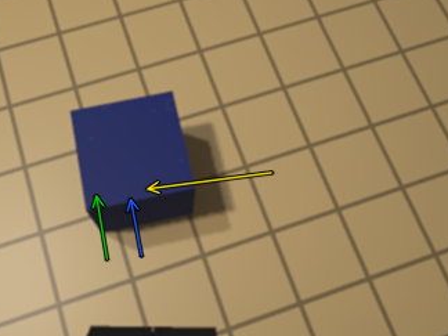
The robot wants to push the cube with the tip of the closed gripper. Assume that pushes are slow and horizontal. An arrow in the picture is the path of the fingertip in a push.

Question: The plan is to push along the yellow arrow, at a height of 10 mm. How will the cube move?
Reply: It slides, and turns clockwise by about 45° (seen from above).
